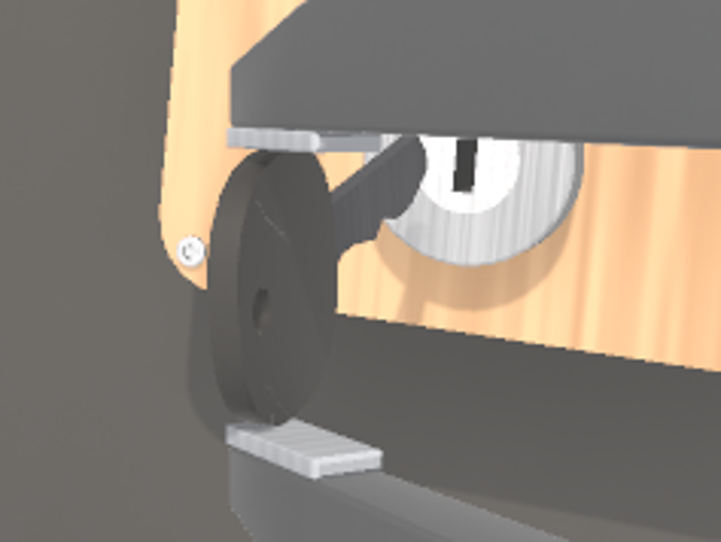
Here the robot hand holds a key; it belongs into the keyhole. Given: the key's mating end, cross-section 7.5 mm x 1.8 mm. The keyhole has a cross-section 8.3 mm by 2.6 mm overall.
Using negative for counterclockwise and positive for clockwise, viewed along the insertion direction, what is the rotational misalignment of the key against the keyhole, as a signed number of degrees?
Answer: -5°
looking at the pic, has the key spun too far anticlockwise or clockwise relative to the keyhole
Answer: anticlockwise
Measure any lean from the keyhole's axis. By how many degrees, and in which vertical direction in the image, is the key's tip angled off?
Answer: 12° up
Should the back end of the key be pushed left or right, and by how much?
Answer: Right, 3°
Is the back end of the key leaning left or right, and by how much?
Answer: Left, 3°
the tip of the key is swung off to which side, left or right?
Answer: right
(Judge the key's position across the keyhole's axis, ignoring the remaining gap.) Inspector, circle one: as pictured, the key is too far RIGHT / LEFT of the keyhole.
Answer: Left
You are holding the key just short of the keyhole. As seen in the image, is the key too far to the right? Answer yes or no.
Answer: No
